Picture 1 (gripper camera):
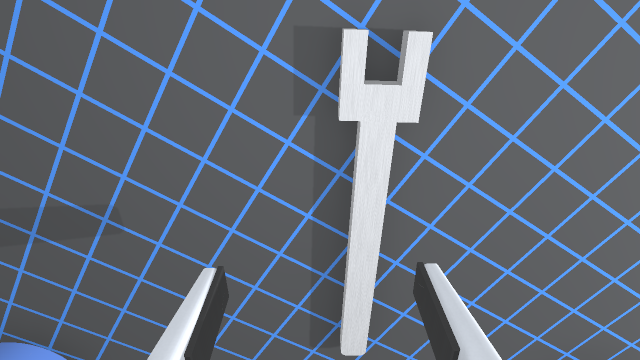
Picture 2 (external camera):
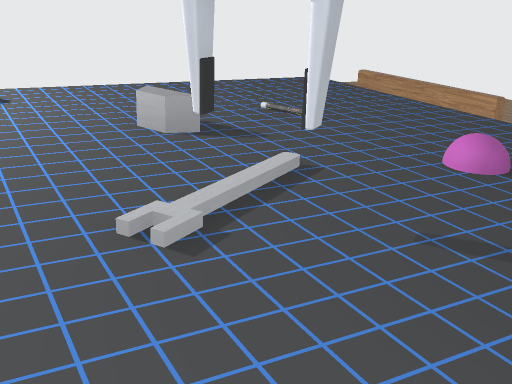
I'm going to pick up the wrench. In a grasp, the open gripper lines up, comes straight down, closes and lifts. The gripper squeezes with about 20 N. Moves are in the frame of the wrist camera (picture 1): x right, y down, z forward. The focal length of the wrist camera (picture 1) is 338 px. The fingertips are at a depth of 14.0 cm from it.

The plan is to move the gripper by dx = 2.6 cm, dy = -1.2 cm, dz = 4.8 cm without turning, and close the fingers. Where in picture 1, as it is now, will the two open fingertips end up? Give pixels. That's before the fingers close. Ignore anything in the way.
(297, 234) and (437, 231)

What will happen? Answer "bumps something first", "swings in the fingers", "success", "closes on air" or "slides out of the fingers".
closes on air
